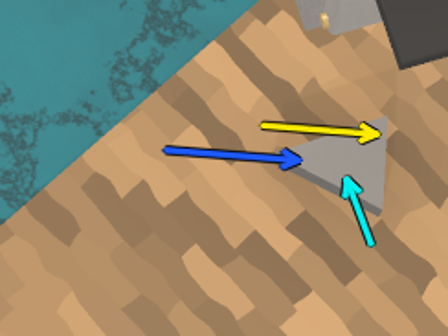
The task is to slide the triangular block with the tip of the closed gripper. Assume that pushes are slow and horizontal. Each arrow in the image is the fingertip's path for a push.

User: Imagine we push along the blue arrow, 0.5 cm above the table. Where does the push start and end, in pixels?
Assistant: From (166, 150) to (298, 160)

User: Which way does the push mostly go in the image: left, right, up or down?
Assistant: right

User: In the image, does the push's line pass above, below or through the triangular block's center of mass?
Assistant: Through it

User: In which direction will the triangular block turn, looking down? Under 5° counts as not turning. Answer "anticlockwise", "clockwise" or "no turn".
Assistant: no turn
